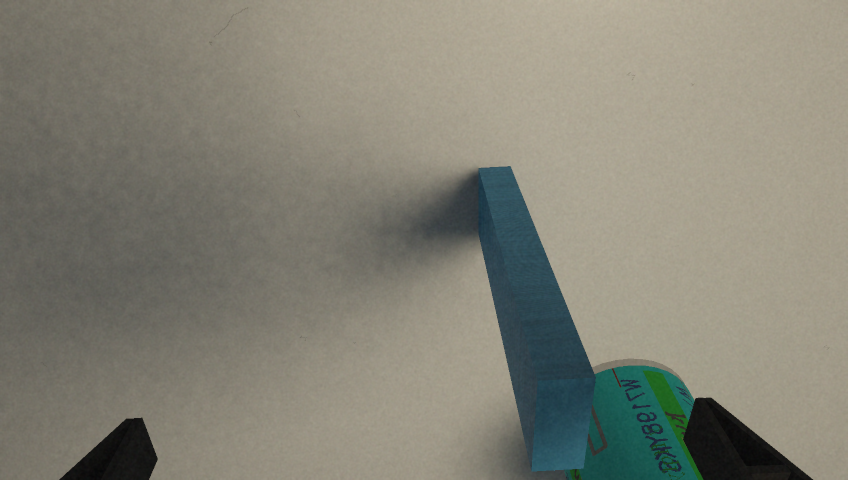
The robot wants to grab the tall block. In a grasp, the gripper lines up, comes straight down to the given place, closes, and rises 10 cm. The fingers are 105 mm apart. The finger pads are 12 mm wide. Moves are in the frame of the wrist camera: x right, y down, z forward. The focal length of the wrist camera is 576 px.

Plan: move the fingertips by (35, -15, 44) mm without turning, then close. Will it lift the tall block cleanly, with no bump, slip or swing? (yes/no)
yes

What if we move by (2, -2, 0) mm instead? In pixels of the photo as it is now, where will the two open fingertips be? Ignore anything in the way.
(161, 429) and (699, 409)
